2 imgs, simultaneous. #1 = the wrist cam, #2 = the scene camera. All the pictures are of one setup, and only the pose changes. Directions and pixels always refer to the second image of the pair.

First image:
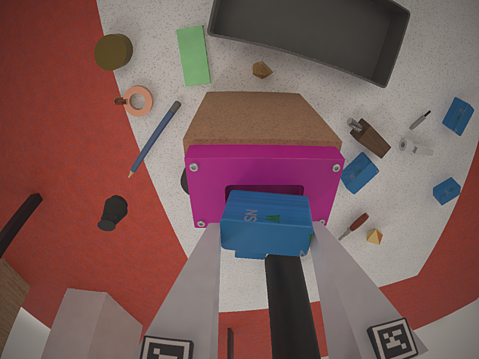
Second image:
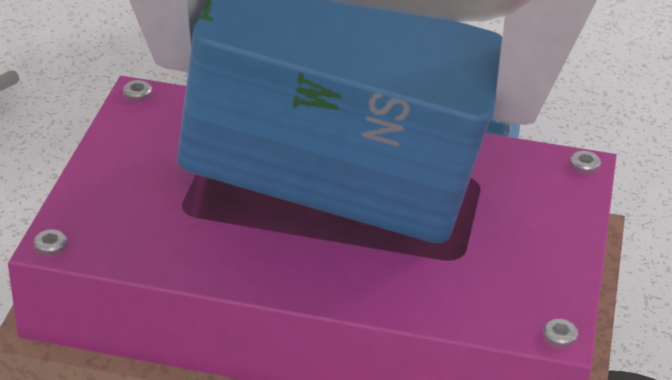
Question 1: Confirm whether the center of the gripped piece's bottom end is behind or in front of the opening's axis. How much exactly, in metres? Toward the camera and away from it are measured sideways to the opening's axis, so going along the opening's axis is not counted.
0.0027 m behind
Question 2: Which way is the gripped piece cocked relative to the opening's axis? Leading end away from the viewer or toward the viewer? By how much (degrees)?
8° away
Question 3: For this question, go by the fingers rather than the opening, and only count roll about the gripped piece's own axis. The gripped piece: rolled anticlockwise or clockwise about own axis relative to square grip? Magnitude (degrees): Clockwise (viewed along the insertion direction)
0°
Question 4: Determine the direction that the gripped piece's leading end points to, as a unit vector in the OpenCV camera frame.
[-0.16, 0.68, 0.72]
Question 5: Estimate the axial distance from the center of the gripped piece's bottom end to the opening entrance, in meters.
0.0048

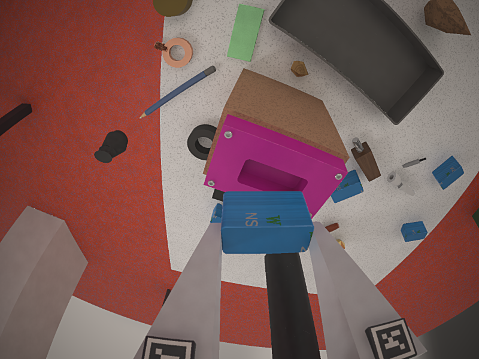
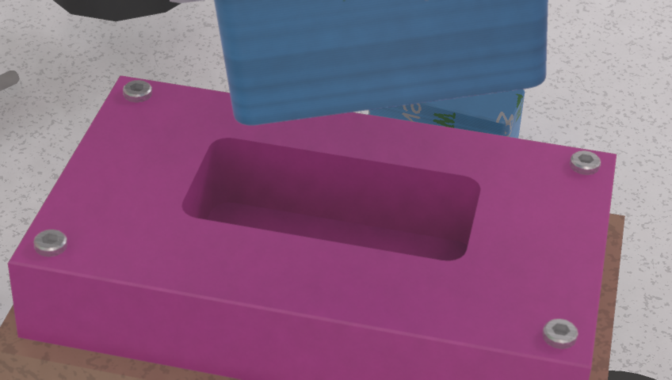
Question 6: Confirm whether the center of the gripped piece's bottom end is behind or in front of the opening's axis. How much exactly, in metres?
0.0057 m in front
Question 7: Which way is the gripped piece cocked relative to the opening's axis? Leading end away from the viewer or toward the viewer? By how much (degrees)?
6° away
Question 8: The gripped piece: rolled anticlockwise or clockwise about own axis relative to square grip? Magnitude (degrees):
0°
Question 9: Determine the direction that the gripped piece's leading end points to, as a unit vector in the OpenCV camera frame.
[0.08, 0.71, 0.70]
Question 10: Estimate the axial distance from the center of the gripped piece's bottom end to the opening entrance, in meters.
0.0325
